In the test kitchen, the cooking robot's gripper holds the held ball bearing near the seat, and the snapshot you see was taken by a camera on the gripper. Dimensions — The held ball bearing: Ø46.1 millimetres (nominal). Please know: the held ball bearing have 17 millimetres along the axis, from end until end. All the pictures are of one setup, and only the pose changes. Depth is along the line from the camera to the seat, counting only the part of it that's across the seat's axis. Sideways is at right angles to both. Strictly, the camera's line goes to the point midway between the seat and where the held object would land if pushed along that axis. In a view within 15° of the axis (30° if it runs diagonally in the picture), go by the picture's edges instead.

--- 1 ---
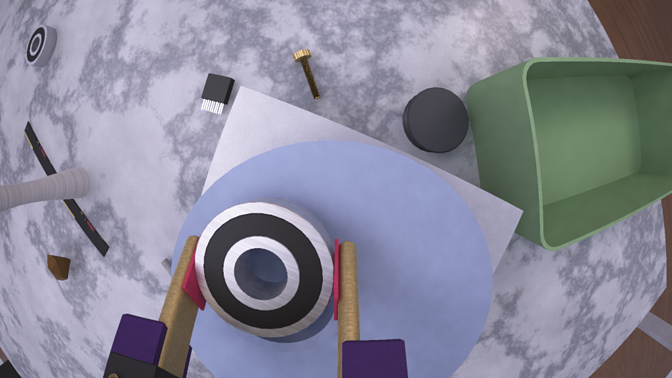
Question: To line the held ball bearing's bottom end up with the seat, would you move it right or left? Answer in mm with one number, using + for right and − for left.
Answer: 7.9

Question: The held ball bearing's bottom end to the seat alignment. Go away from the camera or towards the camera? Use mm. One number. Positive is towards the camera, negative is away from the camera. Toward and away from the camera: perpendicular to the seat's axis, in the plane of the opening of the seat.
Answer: -16.4
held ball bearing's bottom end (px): (271, 259)

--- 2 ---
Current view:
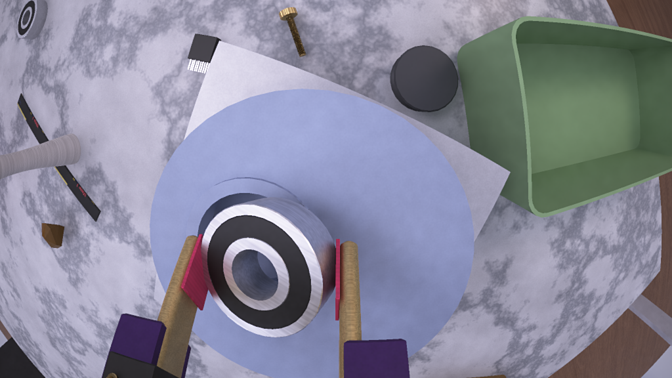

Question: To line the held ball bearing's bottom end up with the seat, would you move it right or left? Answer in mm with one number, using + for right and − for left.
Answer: -11.0

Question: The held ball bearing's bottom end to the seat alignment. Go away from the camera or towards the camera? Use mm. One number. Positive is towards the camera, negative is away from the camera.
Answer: -6.6
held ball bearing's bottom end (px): (277, 259)

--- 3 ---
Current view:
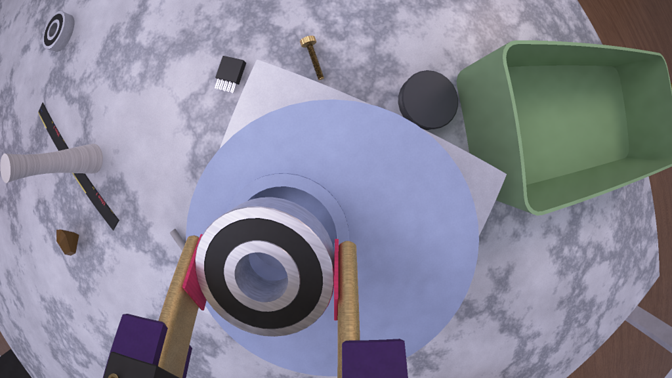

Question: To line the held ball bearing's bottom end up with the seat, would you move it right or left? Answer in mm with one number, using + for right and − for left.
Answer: 0.3

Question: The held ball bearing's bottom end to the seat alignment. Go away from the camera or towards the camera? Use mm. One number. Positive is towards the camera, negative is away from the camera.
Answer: 0.2
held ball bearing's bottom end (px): (271, 259)

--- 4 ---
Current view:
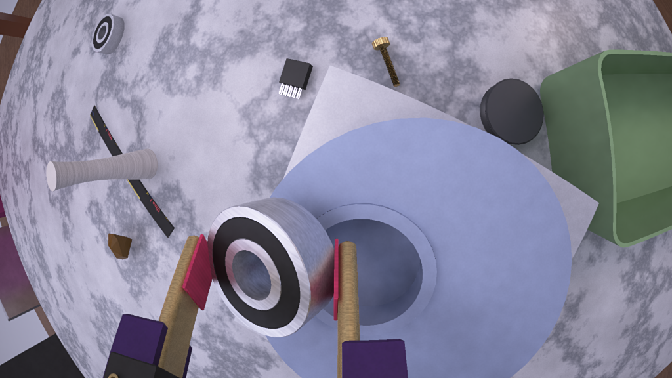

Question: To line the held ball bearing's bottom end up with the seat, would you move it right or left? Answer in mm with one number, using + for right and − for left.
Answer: 29.1
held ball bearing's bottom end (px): (282, 259)

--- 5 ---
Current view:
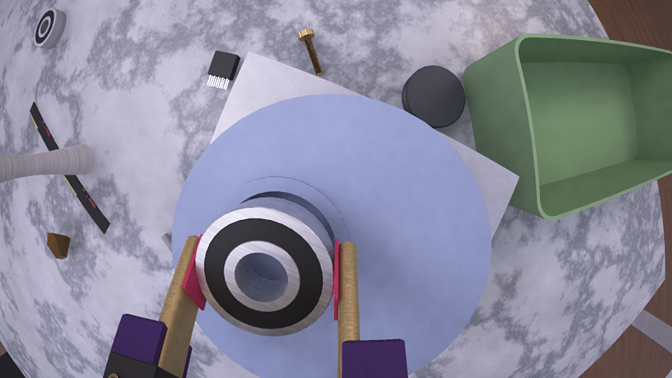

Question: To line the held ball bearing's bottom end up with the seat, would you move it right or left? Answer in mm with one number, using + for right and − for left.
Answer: 0.0

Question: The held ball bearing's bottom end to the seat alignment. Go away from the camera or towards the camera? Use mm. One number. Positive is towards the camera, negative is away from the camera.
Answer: 0.0
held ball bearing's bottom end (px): (271, 259)

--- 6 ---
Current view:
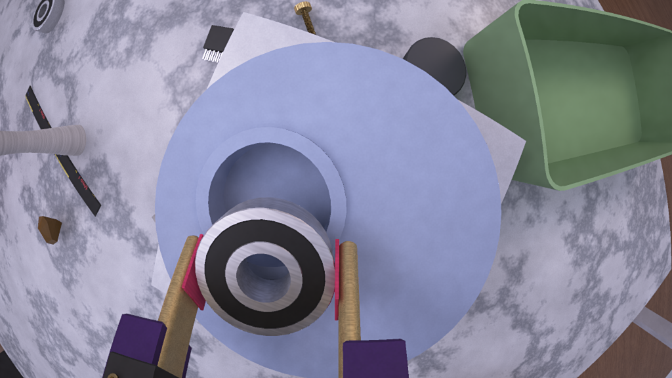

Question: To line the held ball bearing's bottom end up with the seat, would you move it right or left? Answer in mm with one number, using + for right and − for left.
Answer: -1.0

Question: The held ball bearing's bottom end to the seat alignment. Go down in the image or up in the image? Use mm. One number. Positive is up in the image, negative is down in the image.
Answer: 18.5
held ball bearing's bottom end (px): (269, 258)

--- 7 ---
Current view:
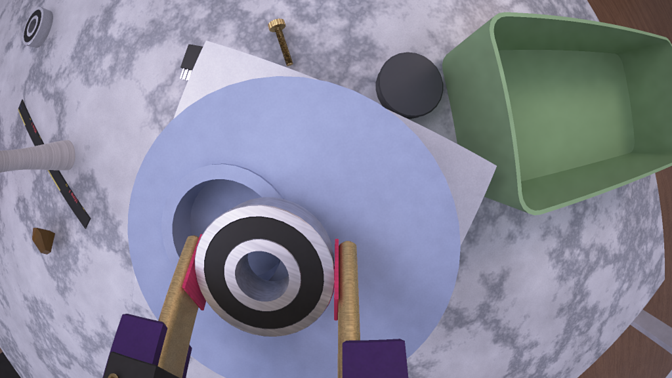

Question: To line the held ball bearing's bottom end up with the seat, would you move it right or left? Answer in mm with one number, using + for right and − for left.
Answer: -19.4

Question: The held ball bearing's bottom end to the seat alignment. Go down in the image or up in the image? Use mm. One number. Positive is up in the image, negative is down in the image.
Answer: 5.7
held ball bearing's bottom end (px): (270, 259)

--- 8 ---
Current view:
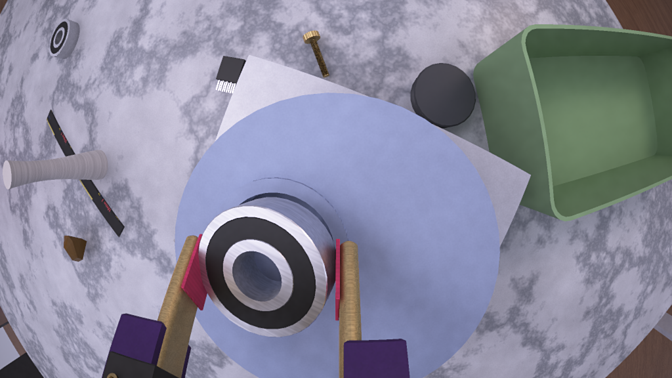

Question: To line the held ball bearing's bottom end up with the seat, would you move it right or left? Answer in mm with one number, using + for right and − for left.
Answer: -2.7

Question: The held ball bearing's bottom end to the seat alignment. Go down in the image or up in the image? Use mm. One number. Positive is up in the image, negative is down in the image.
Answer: -0.2
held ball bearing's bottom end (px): (275, 259)
